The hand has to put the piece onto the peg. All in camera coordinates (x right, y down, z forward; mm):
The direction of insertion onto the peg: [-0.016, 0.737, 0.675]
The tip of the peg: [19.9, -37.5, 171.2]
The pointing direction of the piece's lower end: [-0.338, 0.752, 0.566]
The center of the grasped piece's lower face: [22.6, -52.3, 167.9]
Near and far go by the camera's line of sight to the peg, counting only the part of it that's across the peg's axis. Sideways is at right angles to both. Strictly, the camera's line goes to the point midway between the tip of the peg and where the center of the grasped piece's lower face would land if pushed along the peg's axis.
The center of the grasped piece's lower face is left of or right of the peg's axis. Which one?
Right

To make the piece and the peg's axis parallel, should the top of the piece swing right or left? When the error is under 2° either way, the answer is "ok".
Left

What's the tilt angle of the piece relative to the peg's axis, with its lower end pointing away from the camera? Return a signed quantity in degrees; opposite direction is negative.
-8.2

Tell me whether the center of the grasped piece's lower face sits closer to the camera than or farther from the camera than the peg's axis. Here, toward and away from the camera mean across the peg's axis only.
Farther
